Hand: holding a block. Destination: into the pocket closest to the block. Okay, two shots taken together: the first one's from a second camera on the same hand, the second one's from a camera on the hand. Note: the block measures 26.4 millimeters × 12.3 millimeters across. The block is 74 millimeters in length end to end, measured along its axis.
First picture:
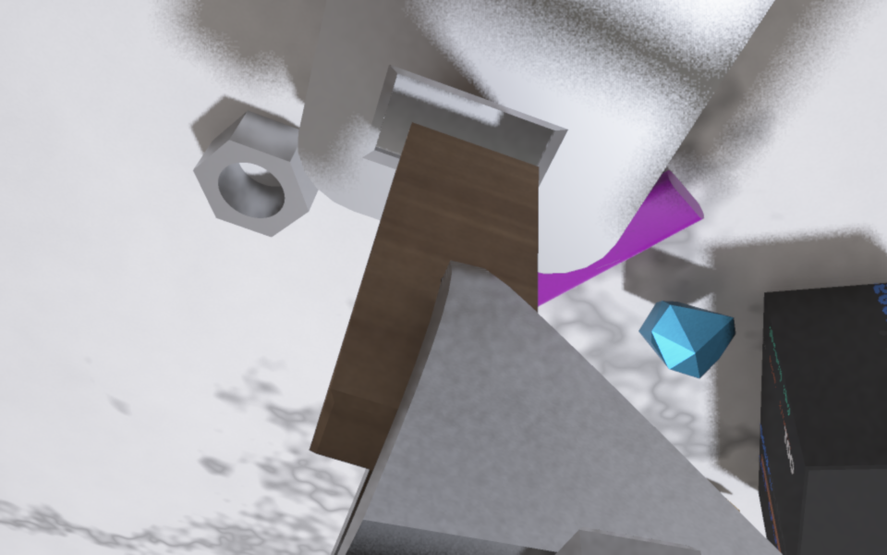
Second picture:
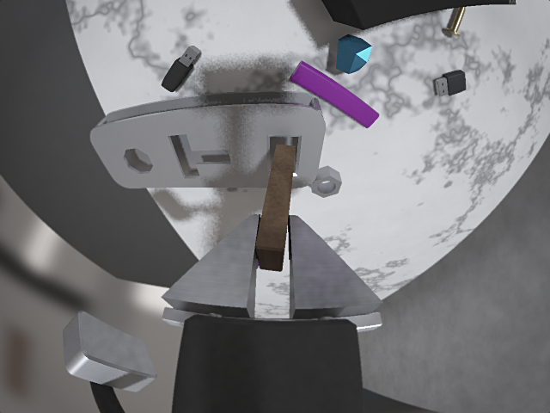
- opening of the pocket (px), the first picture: x=461, y=144
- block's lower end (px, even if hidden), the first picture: x=466, y=167
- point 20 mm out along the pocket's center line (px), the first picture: x=447, y=202
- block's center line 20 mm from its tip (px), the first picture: x=457, y=222
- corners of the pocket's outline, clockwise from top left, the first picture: x=396, y=76, x=555, y=134, x=519, y=204, x=372, y=153
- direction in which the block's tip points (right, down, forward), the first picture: [0.10, -0.60, 0.79]
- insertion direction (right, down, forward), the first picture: [0.14, -0.67, 0.72]
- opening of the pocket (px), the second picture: x=283, y=156
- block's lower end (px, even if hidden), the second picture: x=285, y=159
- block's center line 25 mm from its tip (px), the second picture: x=281, y=186
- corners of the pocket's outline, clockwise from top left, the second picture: x=269, y=137, x=298, y=138, x=295, y=174, x=270, y=173
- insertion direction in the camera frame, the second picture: [0.02, -0.79, 0.61]
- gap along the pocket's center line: 5.7 mm
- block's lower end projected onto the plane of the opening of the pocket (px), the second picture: x=285, y=154
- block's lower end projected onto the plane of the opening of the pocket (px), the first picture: x=469, y=152
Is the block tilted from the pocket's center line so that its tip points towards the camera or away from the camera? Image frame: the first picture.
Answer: away
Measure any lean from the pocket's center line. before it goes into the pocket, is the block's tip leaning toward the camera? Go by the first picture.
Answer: no
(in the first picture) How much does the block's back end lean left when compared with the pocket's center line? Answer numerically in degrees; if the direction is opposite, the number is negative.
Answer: -1
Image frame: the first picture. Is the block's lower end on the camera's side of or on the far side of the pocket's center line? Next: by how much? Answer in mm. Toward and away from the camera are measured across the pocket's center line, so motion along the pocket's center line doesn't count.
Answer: 1.5 mm to the far side
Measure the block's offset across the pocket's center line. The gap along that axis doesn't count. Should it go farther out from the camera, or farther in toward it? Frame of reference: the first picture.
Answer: Farther in toward the camera, 1.5 mm.
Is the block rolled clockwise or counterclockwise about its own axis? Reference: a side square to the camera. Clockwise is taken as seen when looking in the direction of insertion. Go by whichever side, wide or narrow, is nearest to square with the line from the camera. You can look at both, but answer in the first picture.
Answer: clockwise
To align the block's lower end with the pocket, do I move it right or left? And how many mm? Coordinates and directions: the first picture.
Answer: 2.0 mm left
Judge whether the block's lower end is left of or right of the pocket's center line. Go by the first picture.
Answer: right
